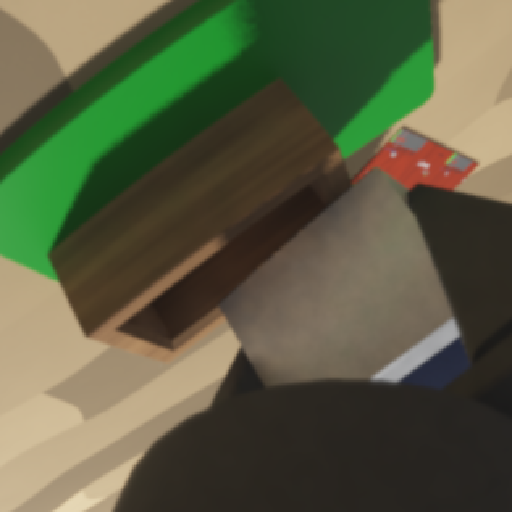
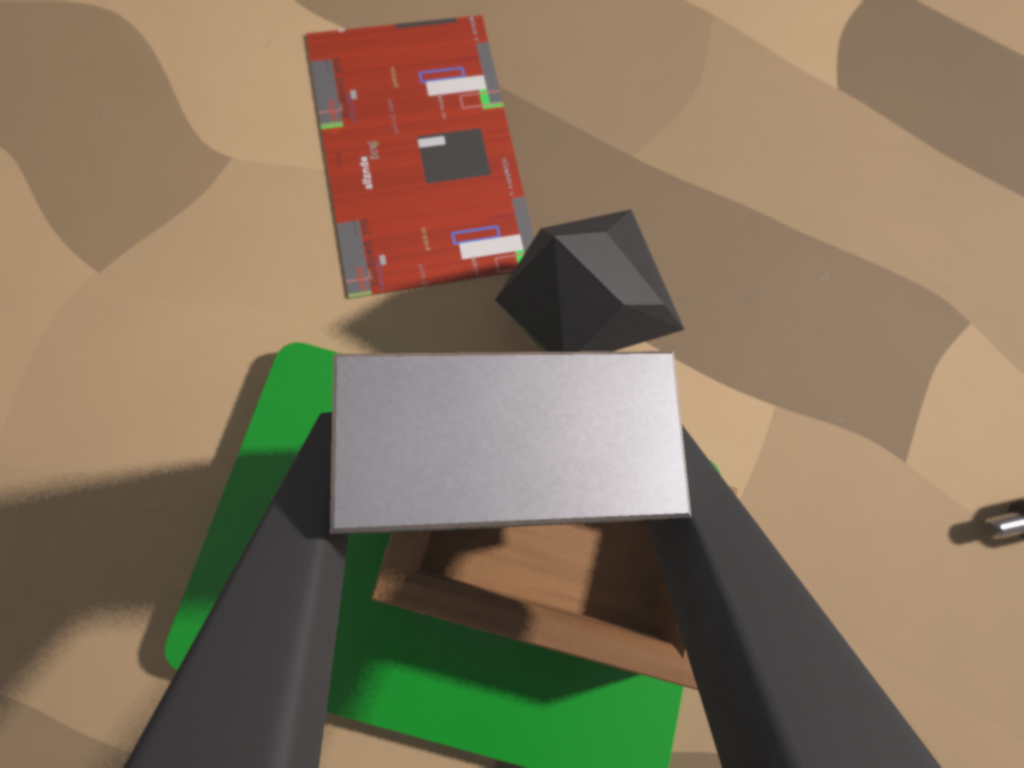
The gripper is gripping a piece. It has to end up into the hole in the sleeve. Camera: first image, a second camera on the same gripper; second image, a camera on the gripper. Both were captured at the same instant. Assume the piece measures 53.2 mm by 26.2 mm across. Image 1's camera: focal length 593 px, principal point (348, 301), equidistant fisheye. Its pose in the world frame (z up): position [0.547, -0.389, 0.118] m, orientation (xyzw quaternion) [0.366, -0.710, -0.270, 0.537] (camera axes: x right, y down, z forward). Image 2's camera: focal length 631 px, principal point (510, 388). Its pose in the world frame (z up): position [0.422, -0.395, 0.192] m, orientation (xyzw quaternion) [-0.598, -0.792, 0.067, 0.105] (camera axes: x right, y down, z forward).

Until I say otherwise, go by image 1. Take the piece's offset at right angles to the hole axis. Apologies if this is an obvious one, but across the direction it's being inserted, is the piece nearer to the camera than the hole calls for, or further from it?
further
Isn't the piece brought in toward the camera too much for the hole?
No
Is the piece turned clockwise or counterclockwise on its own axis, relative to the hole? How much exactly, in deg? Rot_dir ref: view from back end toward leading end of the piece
18 degrees counterclockwise
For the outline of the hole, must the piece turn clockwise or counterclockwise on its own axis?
clockwise
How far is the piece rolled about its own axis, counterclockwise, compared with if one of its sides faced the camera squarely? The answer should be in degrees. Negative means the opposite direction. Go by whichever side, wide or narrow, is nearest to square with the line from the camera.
18
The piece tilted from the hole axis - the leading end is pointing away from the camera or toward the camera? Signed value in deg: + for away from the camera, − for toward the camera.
0
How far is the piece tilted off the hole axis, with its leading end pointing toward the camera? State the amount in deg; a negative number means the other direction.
0
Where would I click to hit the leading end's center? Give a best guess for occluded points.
(315, 244)
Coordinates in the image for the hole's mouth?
(239, 271)
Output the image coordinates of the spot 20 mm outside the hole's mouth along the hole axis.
(283, 337)
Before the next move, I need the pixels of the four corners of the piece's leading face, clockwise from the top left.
(219, 301), (373, 166), (407, 190), (270, 305)
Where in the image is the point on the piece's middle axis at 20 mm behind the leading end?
(357, 306)
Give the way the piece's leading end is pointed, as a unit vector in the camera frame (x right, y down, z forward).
[-0.53, -0.80, 0.27]
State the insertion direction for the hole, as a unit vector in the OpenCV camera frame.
[-0.57, -0.78, 0.28]
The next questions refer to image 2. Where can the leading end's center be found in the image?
(489, 464)
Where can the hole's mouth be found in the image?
(562, 541)
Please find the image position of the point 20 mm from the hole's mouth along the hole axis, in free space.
(581, 541)
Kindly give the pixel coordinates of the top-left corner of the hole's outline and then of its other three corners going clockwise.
(454, 440), (701, 511), (675, 646), (415, 573)
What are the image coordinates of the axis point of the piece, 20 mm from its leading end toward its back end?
(499, 451)
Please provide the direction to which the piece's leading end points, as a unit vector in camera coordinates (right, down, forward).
[-0.13, 0.22, 0.97]
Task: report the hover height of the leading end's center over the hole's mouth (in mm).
1.3
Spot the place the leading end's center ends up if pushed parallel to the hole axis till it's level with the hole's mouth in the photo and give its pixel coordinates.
(489, 464)
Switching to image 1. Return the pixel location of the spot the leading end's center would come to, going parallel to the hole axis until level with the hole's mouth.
(312, 240)
